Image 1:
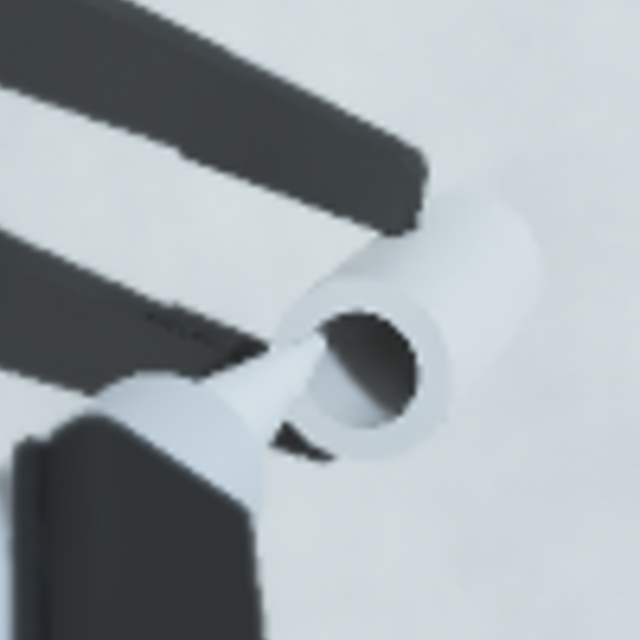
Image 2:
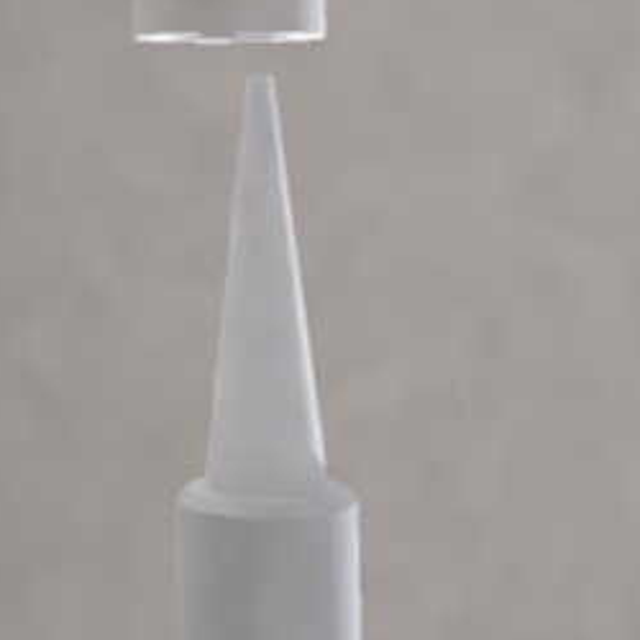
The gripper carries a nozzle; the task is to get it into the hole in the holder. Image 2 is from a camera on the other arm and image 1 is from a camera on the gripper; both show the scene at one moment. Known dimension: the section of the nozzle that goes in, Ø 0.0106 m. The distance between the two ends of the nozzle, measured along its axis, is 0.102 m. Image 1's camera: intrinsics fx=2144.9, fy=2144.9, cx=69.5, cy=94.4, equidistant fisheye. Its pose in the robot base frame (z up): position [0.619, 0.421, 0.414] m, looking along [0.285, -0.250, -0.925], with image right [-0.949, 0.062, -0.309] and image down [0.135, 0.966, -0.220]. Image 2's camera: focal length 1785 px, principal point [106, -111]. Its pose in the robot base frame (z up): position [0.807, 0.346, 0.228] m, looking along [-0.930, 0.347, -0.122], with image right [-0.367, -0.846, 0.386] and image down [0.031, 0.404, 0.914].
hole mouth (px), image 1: [359, 370]
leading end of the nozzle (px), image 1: [316, 345]
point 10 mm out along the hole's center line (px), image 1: [326, 402]
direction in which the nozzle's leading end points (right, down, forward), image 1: [0.41, -0.16, 0.90]
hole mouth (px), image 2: [229, 37]
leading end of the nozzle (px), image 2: [259, 75]
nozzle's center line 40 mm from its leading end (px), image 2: [266, 545]
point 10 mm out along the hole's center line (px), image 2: [230, 148]
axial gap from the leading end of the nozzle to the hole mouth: 3.5 mm
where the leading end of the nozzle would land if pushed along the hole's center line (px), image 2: [258, 35]
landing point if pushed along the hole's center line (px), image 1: [327, 334]
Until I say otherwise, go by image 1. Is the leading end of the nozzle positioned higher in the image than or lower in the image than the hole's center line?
higher
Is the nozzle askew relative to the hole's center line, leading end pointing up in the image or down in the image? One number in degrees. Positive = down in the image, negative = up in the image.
0
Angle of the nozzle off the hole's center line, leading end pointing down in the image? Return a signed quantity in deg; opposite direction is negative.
0
